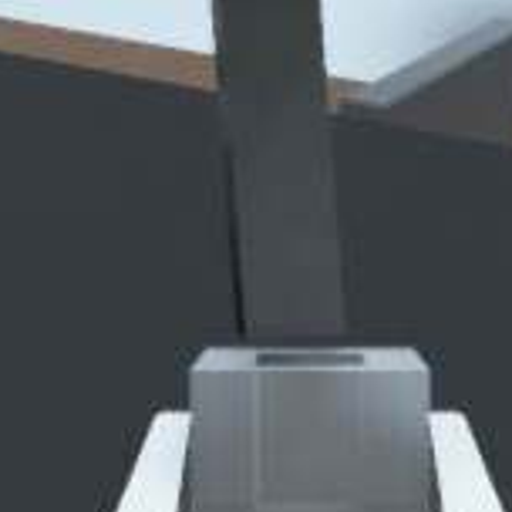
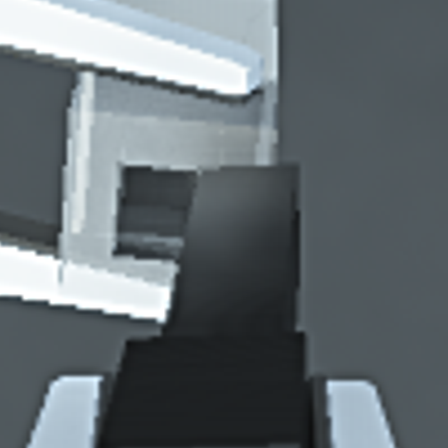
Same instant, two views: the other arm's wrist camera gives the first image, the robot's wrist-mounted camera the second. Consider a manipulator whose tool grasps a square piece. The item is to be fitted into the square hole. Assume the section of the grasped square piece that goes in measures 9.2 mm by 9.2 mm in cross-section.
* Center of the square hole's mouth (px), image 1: (309, 359)
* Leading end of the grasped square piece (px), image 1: (289, 332)
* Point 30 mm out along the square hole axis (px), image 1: (309, 25)
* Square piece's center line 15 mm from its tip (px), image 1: (277, 176)
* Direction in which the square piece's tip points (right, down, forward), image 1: [0.07, 0.99, 0.08]
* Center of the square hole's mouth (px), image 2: (165, 215)
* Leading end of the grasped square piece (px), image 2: (251, 211)
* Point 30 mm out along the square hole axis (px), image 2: (149, 352)
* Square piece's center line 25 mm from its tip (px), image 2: (238, 302)
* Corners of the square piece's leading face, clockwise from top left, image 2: (200, 167), (296, 163), (301, 254), (206, 258)
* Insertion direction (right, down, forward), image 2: [0.01, -0.39, 0.92]
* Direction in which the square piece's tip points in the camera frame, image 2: [0.05, -0.31, 0.95]
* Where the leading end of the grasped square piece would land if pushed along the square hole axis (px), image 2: (251, 204)
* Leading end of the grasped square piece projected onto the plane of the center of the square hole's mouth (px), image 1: (289, 350)
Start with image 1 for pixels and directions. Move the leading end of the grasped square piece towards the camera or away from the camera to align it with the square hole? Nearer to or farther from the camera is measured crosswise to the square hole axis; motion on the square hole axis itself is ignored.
Towards
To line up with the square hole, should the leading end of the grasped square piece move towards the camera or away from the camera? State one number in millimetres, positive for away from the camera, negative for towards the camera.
-8.2
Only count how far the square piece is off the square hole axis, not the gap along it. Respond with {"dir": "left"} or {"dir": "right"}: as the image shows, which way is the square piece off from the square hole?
{"dir": "left"}
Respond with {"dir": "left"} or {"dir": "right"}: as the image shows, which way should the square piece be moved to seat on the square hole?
{"dir": "right"}
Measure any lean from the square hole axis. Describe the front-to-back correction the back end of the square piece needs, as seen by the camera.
Leaning away from the camera
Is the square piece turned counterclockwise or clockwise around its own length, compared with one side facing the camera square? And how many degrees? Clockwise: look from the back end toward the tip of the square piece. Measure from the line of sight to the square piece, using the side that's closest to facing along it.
8 degrees counterclockwise
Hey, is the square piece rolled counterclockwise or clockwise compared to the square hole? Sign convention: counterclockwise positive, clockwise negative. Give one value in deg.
9
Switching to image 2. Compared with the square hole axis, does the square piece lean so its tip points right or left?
Right
